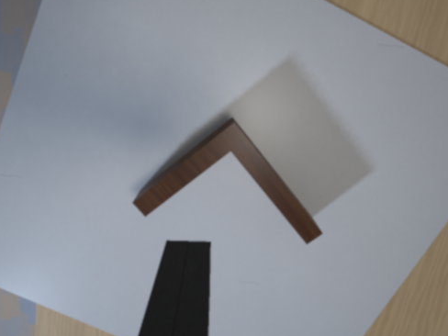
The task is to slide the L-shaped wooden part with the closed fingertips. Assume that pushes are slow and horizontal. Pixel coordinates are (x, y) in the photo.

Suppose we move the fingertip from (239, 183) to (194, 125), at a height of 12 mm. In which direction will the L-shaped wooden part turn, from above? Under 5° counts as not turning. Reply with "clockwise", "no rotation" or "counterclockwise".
no rotation
